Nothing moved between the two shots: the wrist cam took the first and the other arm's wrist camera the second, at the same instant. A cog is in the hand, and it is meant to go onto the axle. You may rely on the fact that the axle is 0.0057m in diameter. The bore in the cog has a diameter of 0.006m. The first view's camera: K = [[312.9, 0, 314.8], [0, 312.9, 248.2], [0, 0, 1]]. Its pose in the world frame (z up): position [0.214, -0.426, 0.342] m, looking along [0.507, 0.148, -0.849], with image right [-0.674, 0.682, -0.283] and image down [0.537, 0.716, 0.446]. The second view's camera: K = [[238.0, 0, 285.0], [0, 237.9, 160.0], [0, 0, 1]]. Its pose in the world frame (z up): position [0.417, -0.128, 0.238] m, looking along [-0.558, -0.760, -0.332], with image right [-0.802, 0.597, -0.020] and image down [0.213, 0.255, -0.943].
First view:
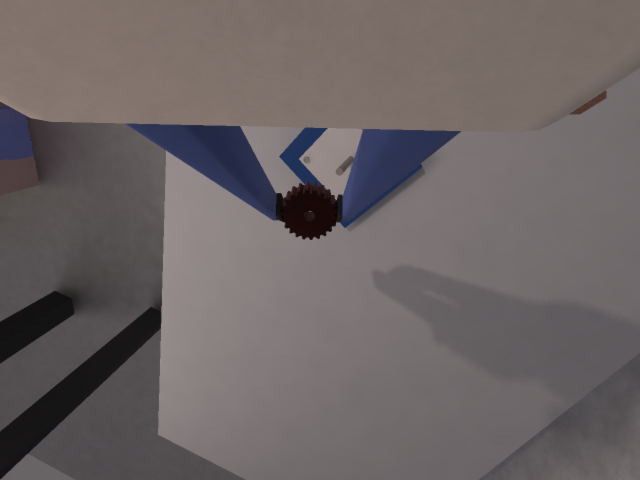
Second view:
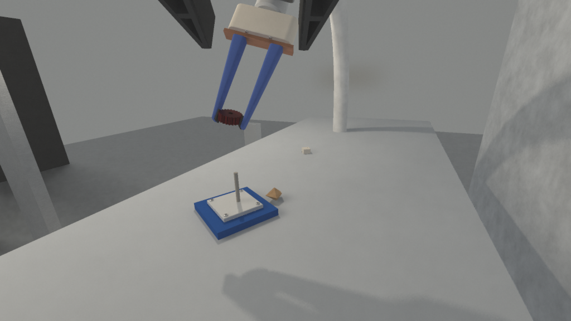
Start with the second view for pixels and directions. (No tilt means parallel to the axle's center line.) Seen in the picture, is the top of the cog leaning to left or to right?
right

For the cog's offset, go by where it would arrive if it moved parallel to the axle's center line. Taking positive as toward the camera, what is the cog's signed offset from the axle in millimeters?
+1.9 mm

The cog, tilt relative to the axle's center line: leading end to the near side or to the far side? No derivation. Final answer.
Far side

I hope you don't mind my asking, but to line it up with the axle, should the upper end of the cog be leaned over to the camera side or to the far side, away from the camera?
Far side
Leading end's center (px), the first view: (310, 207)
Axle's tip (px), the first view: (339, 171)
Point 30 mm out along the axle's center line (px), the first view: (329, 182)
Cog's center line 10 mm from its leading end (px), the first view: (309, 216)
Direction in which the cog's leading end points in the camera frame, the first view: [0.03, -0.58, 0.82]
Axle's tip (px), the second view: (235, 172)
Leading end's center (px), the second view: (229, 120)
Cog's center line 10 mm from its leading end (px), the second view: (230, 113)
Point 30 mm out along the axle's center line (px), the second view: (233, 152)
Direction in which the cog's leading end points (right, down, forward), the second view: [-0.21, 0.85, 0.48]
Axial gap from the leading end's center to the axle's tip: 73.6 mm
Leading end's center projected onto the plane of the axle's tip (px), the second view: (235, 173)
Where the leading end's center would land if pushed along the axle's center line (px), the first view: (339, 174)

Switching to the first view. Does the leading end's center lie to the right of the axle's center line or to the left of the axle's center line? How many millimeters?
Left, 0.1 mm
